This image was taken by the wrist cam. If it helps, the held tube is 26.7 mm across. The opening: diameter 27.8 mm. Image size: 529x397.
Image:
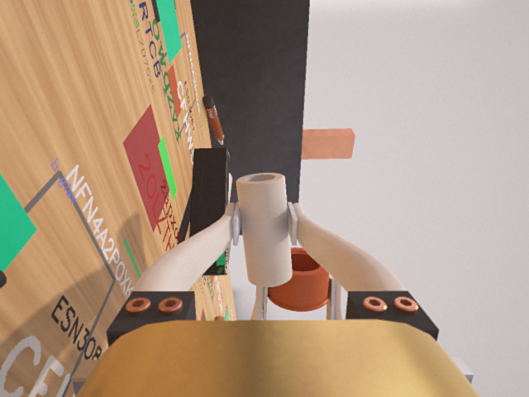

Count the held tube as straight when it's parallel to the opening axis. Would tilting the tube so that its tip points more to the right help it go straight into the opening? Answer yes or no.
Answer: no

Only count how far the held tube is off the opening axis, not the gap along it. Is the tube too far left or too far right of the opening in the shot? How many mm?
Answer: Left, 18.3 mm

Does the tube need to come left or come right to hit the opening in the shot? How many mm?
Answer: Right, 18.3 mm

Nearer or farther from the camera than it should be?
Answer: nearer

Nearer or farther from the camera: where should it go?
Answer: farther

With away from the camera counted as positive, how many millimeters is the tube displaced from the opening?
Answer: -27.9 mm
